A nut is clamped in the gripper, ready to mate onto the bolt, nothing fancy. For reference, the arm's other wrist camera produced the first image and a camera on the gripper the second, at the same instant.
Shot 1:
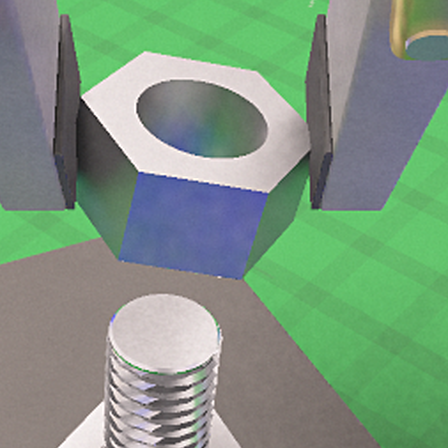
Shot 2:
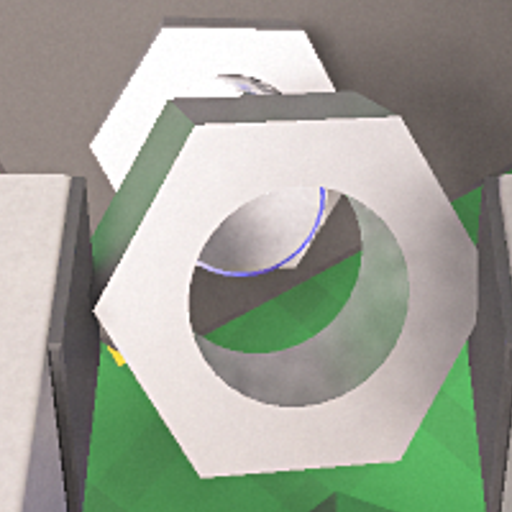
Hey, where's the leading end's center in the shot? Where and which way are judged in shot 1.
x=179, y=204
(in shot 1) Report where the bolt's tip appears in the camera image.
x=164, y=329
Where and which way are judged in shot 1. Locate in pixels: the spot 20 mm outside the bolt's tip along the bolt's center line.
x=174, y=215
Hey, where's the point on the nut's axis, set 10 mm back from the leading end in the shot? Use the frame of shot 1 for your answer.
x=196, y=141
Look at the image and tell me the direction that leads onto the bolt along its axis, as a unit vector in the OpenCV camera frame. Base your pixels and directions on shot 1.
[-0.07, 0.83, 0.56]
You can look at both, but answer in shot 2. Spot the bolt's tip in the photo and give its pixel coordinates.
x=242, y=195
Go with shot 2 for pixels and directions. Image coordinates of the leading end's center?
x=262, y=254
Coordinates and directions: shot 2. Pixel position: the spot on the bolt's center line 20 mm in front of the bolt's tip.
x=254, y=242
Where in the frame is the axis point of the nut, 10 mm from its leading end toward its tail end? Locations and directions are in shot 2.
x=289, y=285
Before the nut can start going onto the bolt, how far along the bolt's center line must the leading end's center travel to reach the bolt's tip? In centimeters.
2.21 cm
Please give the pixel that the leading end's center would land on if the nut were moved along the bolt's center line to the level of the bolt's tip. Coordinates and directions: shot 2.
x=248, y=200
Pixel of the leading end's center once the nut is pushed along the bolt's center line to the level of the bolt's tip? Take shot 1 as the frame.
x=169, y=332
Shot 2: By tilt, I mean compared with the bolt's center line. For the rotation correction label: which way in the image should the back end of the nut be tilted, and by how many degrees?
Left, 8°
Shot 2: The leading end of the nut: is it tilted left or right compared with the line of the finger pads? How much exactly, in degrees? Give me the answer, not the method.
Left, 12 degrees
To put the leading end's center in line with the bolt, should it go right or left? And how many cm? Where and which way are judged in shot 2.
Left, 0.06 cm
